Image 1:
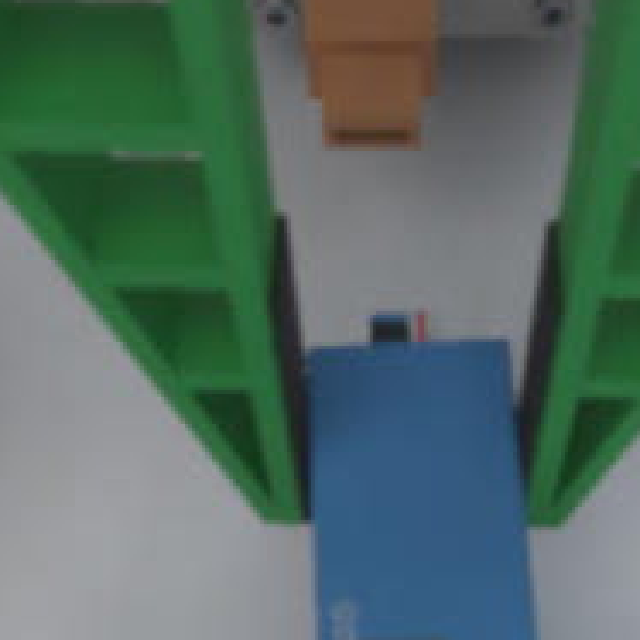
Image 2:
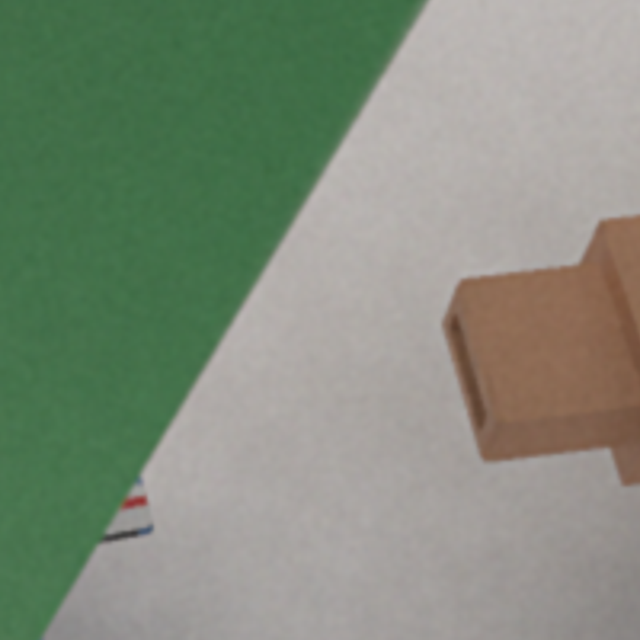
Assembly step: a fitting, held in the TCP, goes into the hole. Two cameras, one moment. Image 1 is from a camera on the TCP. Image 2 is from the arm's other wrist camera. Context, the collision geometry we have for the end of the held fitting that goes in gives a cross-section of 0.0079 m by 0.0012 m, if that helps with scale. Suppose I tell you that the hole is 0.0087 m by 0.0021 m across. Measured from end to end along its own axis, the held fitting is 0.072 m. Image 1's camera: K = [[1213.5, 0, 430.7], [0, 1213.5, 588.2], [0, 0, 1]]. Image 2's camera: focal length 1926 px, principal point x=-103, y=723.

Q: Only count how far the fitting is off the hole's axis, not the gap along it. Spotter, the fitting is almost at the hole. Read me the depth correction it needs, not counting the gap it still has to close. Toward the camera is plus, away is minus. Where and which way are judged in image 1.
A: +3 mm
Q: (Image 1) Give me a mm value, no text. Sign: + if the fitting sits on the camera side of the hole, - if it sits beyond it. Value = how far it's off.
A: -3
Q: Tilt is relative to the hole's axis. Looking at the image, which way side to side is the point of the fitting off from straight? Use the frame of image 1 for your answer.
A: Left
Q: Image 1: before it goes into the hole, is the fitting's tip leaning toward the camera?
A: yes
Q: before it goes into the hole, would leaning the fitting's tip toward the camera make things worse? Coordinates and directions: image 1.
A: yes
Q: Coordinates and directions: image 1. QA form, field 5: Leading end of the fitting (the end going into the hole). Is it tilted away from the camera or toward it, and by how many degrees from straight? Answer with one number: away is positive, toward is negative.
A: -3°
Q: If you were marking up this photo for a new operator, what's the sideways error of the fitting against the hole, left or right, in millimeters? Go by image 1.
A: Right, 3 mm
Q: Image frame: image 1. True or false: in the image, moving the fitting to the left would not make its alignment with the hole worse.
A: True
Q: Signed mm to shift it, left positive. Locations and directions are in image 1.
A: 3 mm
